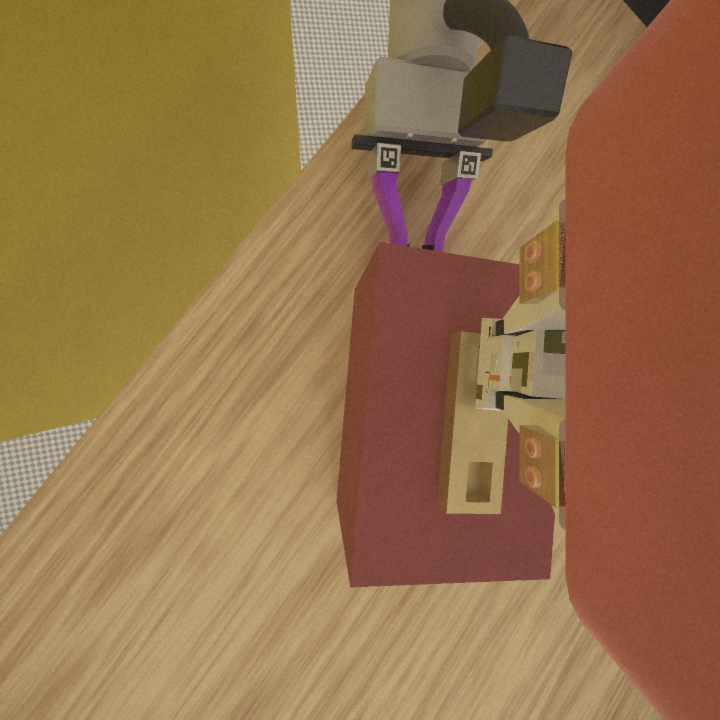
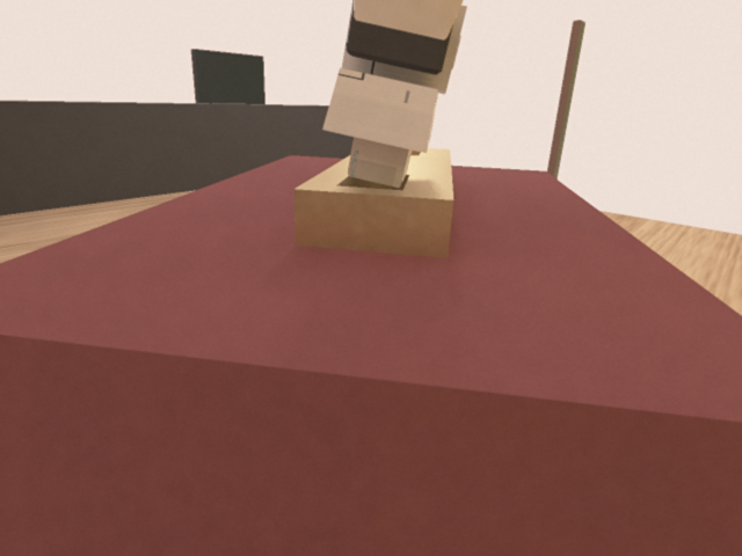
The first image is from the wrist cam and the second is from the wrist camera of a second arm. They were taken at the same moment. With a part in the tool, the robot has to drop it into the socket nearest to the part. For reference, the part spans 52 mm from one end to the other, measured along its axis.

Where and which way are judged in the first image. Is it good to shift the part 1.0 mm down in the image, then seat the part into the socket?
No. Swing the part's tail end 9° away from the camera, pivoting on its tip. Then make that move, and push it straight in.
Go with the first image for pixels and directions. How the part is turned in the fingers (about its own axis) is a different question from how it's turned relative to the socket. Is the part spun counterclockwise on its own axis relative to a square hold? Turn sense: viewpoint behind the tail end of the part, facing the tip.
no
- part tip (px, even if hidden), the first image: (488, 364)
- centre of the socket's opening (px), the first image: (488, 366)
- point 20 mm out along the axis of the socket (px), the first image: (514, 366)
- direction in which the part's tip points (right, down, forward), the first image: [0.00, 0.00, 1.00]
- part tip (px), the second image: (378, 175)
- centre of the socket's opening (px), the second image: (376, 179)
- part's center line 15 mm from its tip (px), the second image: (393, 107)
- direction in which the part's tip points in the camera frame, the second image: [-0.20, 0.91, 0.37]
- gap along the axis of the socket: 1.1 mm
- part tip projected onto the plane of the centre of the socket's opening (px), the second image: (378, 180)
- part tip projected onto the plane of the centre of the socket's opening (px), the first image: (487, 364)
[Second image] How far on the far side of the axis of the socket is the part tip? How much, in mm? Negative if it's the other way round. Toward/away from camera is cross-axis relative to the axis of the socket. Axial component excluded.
-1.0
